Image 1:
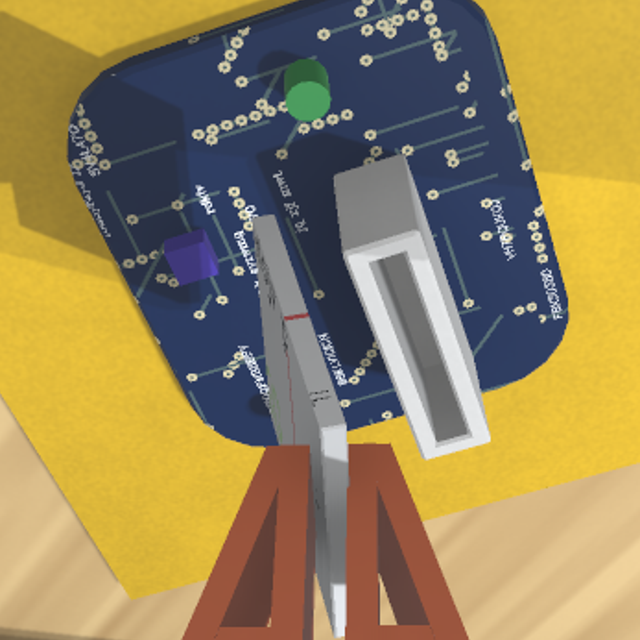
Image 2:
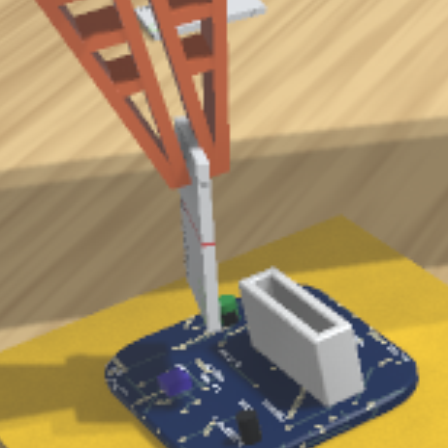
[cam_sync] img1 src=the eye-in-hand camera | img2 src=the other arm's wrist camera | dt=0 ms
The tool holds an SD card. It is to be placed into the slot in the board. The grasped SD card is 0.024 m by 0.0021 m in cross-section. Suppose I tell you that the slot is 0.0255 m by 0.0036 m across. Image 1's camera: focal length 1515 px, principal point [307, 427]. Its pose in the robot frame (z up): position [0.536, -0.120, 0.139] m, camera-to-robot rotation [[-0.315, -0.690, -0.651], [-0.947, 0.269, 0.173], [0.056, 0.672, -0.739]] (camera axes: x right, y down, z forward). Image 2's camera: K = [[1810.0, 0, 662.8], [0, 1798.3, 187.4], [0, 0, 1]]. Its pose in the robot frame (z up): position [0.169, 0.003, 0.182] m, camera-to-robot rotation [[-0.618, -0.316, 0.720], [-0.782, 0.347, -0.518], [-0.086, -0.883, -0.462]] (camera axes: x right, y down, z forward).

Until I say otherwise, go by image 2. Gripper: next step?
Swing the SD card's tail end 8° to the left and 3° nearer to the camera, pivoting on its leading end. Roll it 15° anticlockwise, as seen from its tail end. Shift the SD card 15 mm to the right and 5 mm nearer to the camera. Then push it straight in.
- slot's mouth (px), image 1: [421, 354]
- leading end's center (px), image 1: [272, 318]
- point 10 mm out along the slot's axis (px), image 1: [432, 420]
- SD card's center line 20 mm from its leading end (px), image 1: [311, 447]
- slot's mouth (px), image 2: [293, 302]
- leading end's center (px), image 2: [203, 304]
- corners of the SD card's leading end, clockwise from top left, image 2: [186, 278], [197, 276], [220, 331], [208, 333]
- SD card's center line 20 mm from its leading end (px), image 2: [195, 201]
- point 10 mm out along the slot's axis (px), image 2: [282, 254]
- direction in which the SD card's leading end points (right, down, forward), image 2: [-0.03, 0.93, 0.38]
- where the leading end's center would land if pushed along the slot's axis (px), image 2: [203, 307]
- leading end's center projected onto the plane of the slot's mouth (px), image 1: [271, 314]

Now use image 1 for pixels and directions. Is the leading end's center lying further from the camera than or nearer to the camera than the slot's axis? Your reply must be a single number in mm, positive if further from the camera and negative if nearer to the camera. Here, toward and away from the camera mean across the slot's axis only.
-8

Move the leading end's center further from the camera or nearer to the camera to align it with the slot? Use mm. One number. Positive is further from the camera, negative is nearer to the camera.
+8
